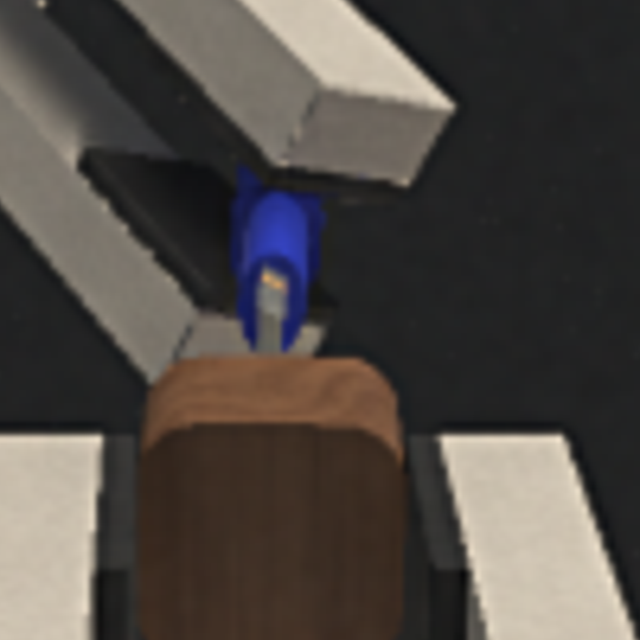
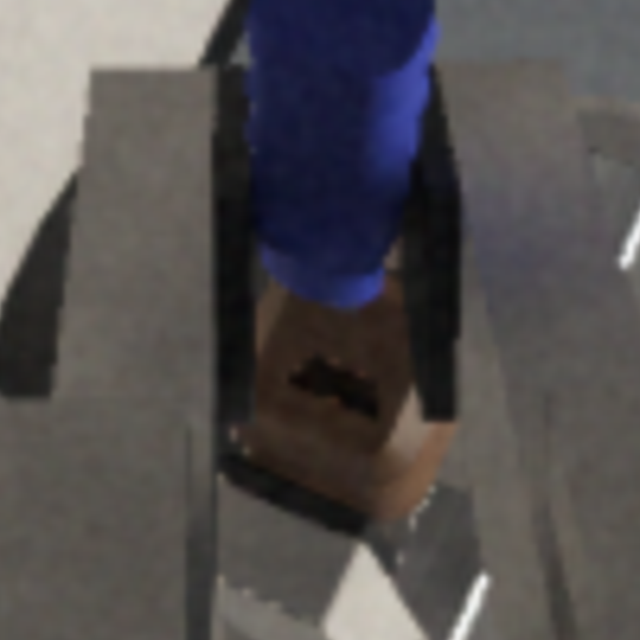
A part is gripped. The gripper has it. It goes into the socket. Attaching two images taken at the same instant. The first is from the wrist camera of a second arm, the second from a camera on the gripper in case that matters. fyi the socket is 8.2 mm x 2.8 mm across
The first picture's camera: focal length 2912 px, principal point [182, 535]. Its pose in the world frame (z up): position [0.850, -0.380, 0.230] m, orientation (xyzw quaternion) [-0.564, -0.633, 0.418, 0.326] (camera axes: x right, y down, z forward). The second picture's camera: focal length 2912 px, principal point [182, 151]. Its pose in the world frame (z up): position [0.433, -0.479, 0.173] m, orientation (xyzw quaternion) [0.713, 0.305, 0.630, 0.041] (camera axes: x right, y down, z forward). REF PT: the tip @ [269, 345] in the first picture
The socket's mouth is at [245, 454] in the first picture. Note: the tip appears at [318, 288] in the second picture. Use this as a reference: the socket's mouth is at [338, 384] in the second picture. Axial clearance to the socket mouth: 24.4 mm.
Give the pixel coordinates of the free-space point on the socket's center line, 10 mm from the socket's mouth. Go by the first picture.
[246, 407]
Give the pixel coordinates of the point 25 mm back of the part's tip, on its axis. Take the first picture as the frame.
[277, 222]
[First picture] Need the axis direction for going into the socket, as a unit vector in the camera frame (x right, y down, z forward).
[-0.03, 0.37, -0.93]
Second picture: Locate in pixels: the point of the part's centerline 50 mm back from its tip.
[336, 85]
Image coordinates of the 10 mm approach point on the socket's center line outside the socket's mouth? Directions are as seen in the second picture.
[326, 355]
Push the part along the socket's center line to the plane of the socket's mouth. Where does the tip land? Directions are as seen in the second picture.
[348, 366]
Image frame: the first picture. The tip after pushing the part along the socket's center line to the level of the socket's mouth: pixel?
[269, 452]
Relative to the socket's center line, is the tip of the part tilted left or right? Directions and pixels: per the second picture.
left
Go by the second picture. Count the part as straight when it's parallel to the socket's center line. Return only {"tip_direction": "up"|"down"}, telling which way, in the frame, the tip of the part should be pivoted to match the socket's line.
{"tip_direction": "down"}
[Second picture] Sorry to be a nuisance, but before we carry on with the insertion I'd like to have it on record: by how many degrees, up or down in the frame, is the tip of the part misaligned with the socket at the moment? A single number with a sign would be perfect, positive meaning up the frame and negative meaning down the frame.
+1.7°
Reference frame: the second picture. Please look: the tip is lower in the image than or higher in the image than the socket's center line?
higher
